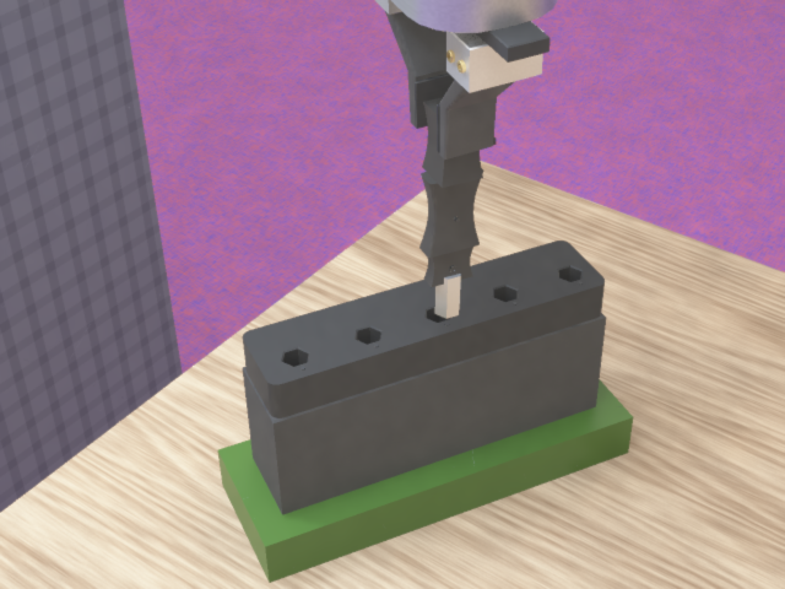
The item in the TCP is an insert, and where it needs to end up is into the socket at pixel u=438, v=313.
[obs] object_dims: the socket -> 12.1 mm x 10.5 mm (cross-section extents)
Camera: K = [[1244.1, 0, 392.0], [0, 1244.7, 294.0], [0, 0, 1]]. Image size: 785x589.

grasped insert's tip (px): [447, 310]
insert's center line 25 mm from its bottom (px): [449, 262]
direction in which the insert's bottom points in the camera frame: [0.00, 0.81, 0.59]
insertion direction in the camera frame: [0.01, 0.79, 0.61]
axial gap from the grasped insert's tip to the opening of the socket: 17.9 mm
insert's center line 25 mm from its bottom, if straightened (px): [447, 263]
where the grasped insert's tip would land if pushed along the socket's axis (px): [446, 342]
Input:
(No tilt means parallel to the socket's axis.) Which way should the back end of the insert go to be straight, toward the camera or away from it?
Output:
Toward the camera, by 2°.
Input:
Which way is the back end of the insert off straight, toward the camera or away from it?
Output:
Away from the camera, by 2°.
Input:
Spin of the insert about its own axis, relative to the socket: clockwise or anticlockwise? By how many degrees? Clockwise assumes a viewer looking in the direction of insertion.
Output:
0 degrees
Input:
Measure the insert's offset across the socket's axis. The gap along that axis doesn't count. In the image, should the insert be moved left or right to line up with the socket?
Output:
Left
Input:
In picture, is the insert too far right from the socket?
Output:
Yes
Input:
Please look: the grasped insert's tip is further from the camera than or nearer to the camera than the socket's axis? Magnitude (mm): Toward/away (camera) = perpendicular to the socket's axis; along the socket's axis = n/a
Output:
20.3 mm nearer
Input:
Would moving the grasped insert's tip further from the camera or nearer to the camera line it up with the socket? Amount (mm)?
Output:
20.3 mm further
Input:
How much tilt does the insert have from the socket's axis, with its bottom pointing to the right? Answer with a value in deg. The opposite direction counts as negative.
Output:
-1
